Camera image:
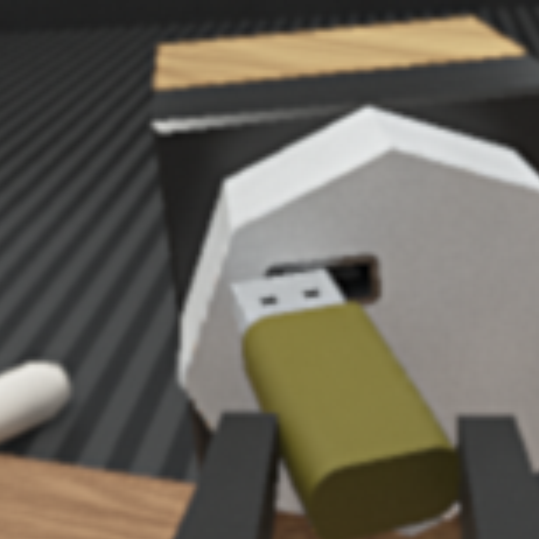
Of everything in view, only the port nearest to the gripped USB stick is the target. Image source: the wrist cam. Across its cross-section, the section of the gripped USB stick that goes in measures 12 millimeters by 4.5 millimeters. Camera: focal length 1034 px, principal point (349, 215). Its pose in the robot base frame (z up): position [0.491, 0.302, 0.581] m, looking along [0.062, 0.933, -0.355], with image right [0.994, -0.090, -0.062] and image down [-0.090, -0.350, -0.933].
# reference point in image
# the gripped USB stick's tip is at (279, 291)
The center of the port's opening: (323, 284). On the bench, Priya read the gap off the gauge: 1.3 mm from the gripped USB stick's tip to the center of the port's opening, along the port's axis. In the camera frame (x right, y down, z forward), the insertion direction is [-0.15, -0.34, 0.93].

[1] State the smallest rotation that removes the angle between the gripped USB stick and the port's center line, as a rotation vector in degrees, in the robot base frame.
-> [-6, 0, -9]
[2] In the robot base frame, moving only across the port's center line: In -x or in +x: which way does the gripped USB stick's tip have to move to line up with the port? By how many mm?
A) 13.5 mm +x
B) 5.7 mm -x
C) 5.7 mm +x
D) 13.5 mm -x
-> C
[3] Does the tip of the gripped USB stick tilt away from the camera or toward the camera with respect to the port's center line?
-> toward
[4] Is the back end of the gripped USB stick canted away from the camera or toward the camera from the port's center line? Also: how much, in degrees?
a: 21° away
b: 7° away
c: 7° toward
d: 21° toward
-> b
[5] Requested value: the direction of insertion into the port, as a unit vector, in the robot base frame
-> [-0.06, 1.00, 0.00]
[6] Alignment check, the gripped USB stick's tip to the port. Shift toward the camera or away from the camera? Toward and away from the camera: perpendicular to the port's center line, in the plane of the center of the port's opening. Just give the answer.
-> away
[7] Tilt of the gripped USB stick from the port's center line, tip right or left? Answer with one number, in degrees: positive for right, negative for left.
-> -8
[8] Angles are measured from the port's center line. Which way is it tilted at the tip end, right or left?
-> left
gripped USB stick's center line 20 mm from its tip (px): (325, 378)
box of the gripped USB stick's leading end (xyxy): [231, 268, 325, 314]
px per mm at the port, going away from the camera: 7.2
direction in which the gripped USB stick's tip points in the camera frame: [-0.31, -0.41, 0.86]
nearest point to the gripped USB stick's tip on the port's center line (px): (324, 289)
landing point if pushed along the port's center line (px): (278, 287)
